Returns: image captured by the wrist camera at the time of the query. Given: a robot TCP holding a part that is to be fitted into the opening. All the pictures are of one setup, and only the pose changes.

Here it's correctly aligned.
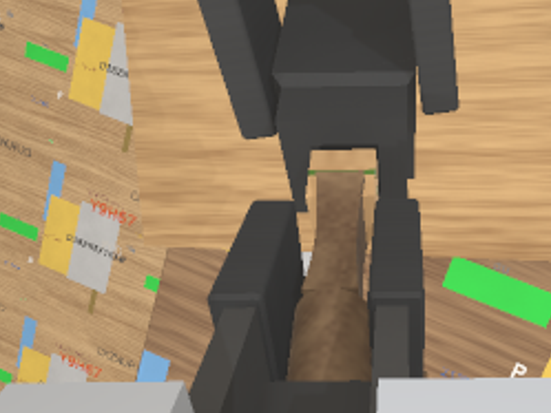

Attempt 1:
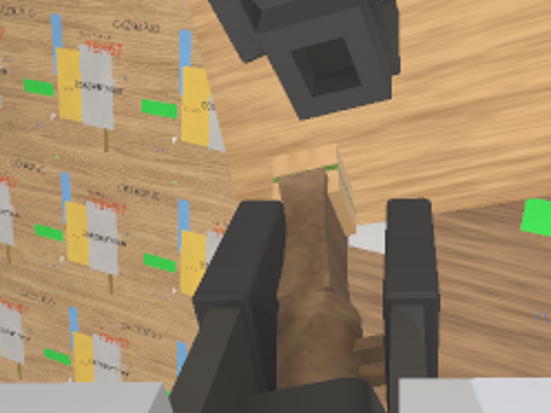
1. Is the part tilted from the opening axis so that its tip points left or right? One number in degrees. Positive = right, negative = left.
-6
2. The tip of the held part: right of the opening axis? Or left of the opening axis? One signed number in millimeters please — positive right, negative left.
0
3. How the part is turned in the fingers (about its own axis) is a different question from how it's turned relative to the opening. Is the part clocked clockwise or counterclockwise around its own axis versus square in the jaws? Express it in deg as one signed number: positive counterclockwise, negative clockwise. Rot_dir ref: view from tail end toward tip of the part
10
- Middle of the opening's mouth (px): (327, 68)
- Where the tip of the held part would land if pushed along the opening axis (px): (326, 68)
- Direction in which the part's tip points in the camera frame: [-0.12, -0.81, 0.57]

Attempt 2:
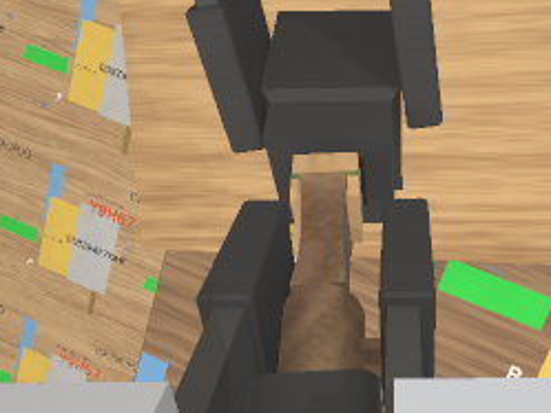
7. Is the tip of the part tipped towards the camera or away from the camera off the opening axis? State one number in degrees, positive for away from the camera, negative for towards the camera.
3
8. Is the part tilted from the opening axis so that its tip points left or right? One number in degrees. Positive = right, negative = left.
-2
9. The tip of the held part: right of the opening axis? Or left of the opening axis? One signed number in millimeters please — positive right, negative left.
-1
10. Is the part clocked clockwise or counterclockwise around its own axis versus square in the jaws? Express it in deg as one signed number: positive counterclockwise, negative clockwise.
0
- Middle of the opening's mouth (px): (333, 183)
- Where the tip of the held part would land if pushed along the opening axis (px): (329, 174)
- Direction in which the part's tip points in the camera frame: [-0.06, -0.78, 0.62]

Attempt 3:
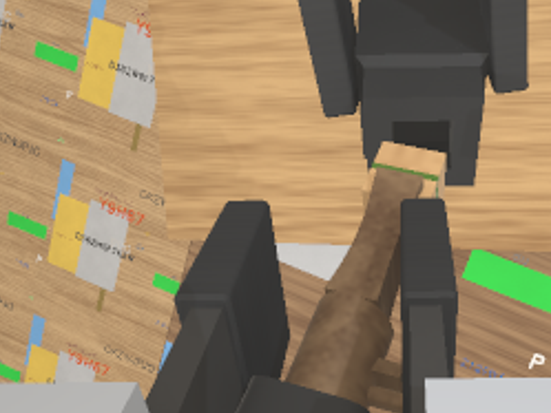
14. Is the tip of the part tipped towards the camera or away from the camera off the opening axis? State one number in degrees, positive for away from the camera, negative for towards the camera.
-4
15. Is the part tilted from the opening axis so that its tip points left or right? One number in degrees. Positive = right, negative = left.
17
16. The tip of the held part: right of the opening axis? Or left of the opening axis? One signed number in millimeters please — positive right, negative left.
-1
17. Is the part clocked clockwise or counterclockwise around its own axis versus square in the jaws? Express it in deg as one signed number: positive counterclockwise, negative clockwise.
1
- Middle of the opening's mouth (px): (422, 146)
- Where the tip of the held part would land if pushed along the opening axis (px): (414, 127)
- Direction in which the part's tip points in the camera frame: [0.29, -0.82, 0.49]

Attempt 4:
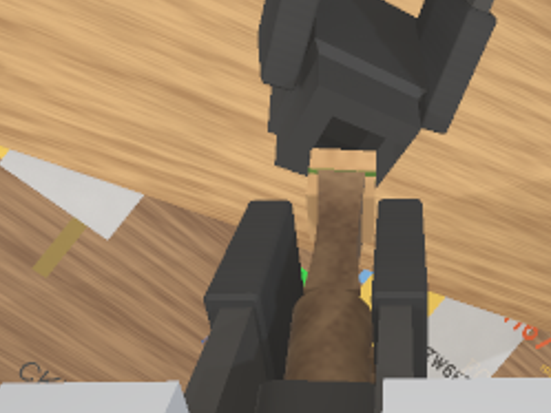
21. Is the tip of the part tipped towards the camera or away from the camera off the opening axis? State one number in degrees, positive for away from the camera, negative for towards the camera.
2
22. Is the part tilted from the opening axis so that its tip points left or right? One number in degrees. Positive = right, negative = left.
4
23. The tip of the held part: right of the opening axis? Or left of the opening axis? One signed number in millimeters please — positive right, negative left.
0
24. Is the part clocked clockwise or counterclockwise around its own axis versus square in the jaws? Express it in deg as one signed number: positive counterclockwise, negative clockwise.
-5
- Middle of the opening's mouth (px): (346, 147)
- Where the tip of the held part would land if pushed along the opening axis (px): (343, 124)
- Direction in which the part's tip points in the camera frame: [-0.01, -0.81, 0.59]

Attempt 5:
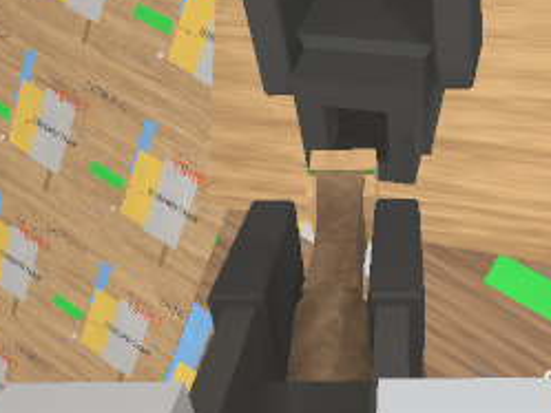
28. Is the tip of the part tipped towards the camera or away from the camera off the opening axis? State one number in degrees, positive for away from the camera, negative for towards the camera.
4
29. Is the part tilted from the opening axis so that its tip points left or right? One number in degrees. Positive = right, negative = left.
-10
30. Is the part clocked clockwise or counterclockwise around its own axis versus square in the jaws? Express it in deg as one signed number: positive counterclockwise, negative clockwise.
0
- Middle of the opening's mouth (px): (356, 135)
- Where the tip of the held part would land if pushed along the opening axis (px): (356, 142)
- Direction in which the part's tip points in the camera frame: [-0.01, -0.81, 0.59]

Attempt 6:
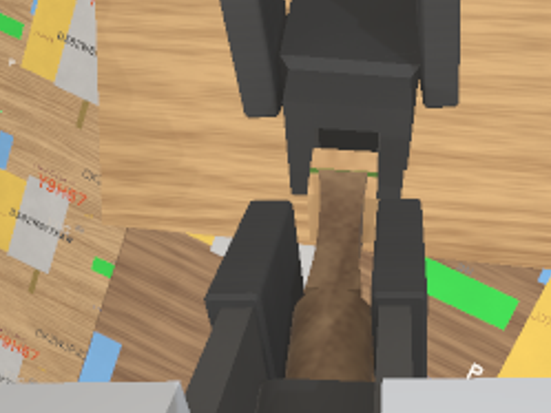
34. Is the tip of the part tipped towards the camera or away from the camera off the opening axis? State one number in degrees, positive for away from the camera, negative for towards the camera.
0
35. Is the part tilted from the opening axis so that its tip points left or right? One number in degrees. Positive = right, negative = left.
0
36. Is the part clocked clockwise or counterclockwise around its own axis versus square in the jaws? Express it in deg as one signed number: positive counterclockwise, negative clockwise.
-6
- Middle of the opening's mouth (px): (346, 155)
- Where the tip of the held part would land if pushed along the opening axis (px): (346, 155)
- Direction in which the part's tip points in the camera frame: [0.00, -0.81, 0.59]

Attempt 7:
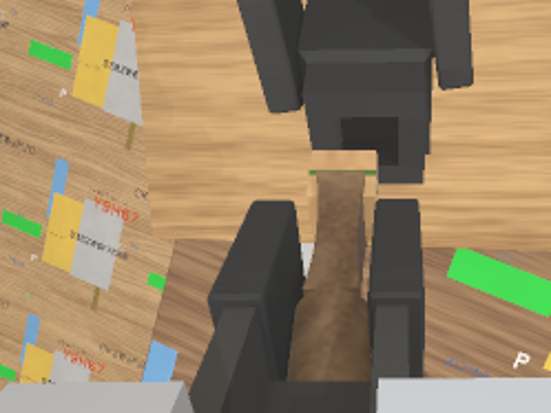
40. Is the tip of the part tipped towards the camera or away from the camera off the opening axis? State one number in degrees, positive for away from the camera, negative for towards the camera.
0
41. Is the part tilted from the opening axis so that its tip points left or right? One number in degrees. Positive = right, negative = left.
0
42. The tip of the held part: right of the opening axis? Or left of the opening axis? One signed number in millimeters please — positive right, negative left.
-3
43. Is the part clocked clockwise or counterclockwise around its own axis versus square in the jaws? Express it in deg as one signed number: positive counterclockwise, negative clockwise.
-1
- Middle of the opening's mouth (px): (367, 142)
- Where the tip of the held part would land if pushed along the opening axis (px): (349, 137)
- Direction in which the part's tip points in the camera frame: [-0.01, -0.81, 0.59]
